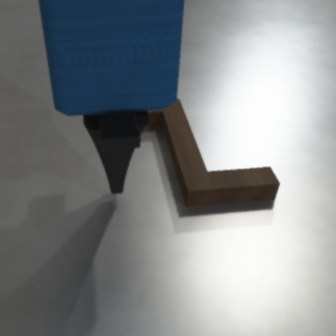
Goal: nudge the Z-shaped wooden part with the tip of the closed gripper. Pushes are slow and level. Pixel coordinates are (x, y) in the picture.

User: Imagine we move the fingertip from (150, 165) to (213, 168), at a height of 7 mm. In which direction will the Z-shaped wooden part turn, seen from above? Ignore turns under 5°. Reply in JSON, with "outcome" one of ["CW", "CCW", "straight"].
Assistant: {"outcome": "CCW"}
